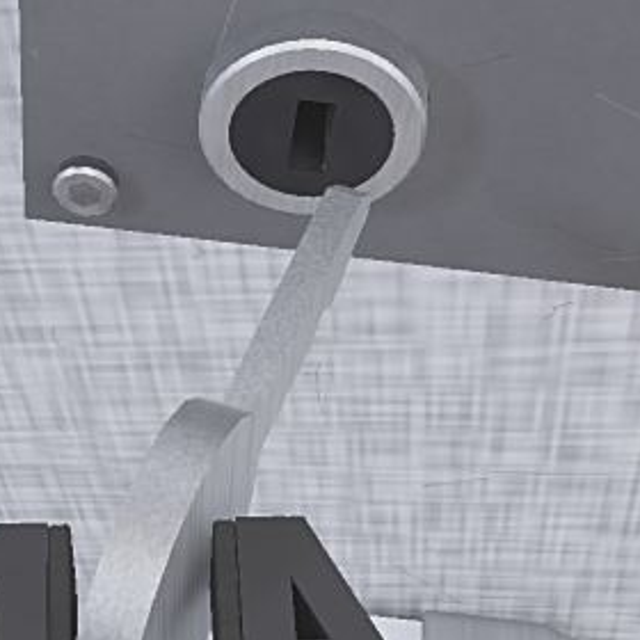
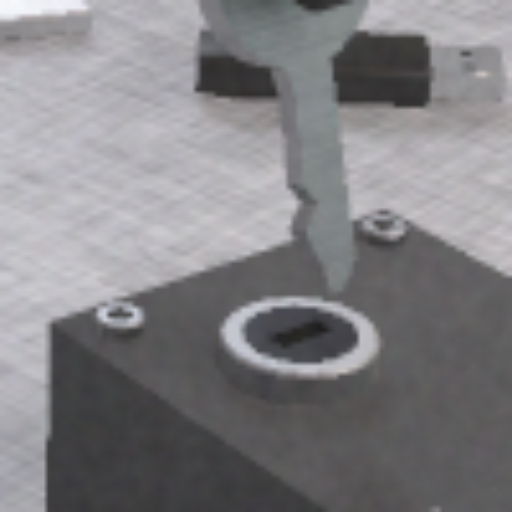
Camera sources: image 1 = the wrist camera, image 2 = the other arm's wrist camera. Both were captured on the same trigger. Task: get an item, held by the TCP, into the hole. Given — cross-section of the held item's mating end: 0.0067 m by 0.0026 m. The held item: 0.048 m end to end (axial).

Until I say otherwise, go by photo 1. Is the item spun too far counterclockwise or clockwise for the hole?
Counterclockwise
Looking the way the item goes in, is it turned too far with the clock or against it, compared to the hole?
Against it
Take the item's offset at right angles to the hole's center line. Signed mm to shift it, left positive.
3.5 mm
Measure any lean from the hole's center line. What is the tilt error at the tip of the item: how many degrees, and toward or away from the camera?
2.0° away from the camera
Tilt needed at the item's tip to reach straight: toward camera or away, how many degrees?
Toward, 2.0°
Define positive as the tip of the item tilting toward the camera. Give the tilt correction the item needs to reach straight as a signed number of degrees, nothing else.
2.0
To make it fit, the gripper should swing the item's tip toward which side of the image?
Left
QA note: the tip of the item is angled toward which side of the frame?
Right
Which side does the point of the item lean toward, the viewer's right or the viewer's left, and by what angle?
The viewer's right, 16.1°
